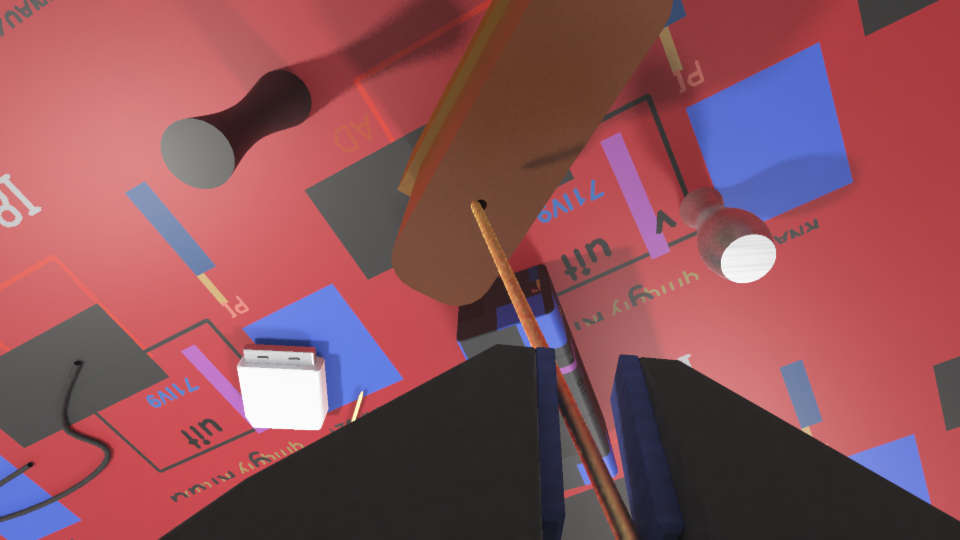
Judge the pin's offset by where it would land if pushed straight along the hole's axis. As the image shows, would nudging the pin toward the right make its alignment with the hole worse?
No
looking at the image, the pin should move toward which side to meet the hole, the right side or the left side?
the right side
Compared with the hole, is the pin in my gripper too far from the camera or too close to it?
It's too close to the camera.
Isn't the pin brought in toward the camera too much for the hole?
Yes
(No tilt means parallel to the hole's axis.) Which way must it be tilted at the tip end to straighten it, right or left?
right
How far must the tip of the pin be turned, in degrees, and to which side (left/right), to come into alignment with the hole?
10.5 degrees, right
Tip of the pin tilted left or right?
Left
